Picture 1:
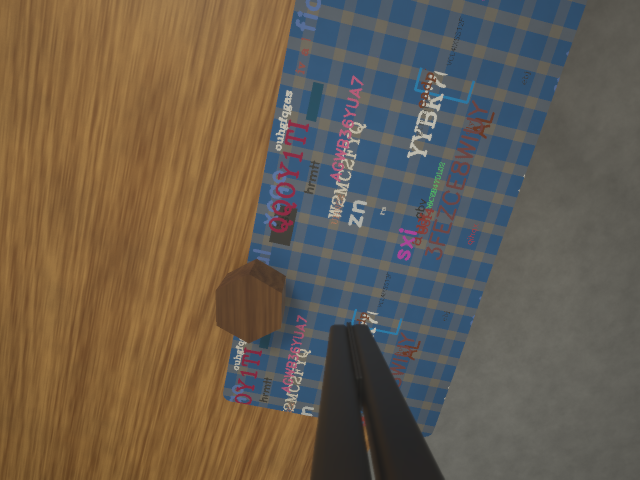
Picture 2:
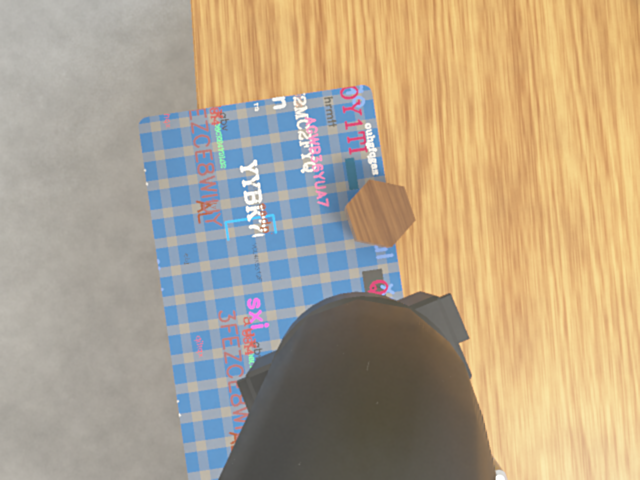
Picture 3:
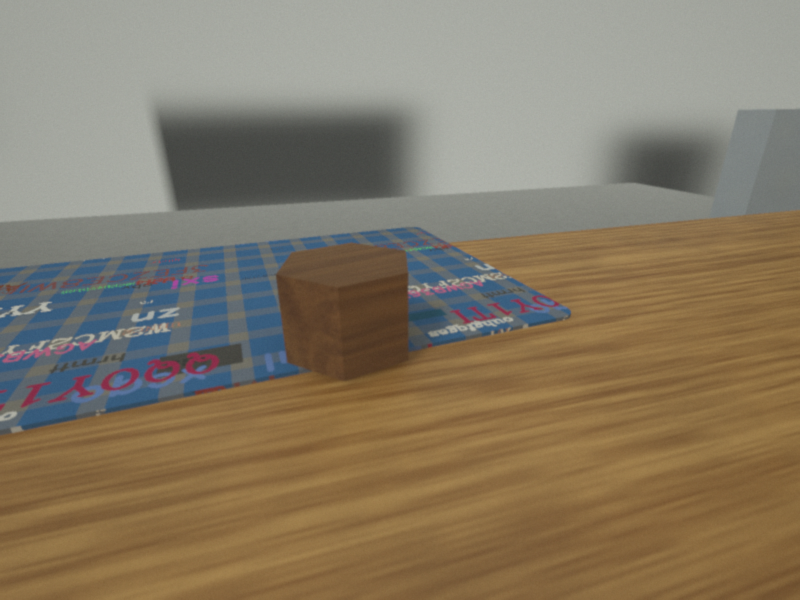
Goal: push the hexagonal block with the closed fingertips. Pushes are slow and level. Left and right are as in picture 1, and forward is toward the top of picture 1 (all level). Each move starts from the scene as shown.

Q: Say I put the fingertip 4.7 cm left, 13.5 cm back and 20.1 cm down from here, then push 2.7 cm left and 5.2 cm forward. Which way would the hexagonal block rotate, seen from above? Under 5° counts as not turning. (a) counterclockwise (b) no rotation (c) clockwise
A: c

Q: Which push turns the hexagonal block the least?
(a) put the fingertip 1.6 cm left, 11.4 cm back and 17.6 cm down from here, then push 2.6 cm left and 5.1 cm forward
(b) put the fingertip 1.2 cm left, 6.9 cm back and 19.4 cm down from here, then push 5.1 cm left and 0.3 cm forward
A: (b)

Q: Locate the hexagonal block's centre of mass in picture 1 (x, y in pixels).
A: (252, 299)
